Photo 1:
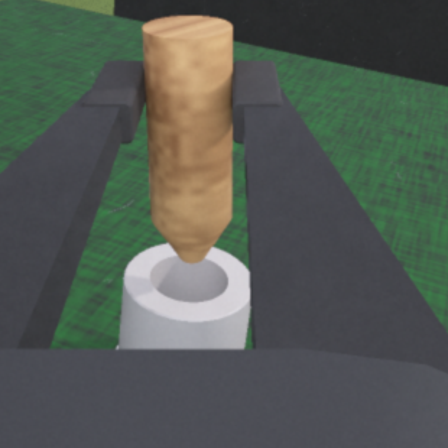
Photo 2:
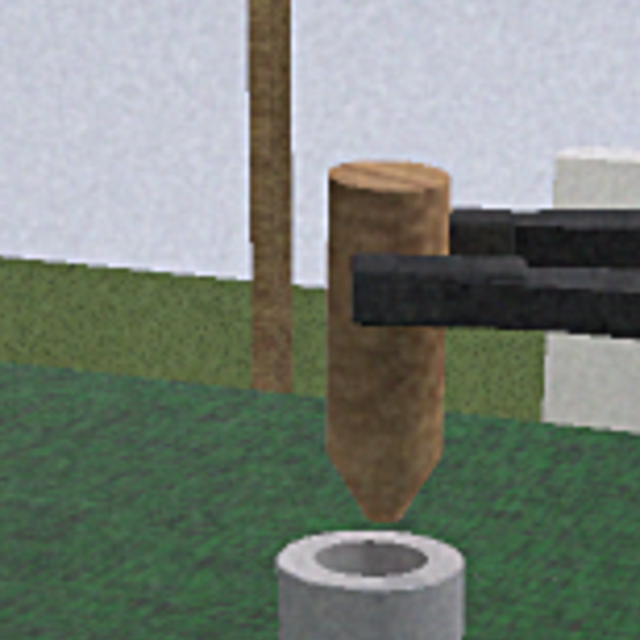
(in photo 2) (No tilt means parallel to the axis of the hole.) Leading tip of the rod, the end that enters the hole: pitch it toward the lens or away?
Toward the lens

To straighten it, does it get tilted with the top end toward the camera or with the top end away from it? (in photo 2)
Top away

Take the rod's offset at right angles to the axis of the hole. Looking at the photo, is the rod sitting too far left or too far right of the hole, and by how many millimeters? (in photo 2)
Too far right, 2.0 mm

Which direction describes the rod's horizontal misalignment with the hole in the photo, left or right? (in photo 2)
Right

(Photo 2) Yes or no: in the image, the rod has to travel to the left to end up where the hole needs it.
Yes
